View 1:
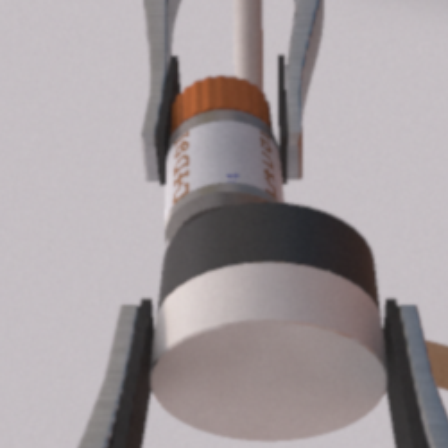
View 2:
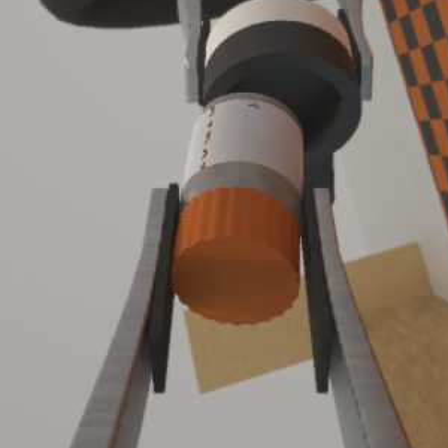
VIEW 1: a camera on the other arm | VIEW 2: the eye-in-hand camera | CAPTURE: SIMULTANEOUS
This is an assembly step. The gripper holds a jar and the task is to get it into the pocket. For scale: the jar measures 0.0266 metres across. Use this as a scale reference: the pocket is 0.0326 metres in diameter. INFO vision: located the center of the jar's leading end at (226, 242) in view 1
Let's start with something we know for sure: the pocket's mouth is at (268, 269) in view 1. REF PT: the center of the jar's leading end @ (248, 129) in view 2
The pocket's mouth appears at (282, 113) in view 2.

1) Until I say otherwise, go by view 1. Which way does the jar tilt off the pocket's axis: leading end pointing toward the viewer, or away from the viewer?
Toward

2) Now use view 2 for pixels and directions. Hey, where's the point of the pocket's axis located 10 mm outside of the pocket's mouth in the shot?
(284, 143)

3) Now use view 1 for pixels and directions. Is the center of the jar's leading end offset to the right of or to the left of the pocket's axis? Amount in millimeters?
Left, 8.7 mm

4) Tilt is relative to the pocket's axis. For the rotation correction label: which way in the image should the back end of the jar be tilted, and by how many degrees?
Right, 4°

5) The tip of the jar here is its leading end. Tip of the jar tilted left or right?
Right

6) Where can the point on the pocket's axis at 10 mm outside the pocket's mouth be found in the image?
(268, 228)

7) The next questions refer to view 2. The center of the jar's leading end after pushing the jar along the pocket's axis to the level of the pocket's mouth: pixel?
(248, 98)

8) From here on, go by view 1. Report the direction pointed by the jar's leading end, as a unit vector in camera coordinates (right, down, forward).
[0.08, 0.56, -0.83]

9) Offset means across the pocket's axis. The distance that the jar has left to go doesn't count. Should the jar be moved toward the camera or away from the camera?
toward the camera

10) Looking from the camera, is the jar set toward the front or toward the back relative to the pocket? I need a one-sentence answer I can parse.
It is set toward the back.

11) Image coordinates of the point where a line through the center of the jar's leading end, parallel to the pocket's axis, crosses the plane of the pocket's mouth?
(224, 285)

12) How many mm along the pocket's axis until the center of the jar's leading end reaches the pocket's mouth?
10.5 mm

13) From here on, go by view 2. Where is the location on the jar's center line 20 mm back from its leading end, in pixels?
(242, 193)

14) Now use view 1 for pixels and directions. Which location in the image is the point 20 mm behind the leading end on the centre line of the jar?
(224, 175)
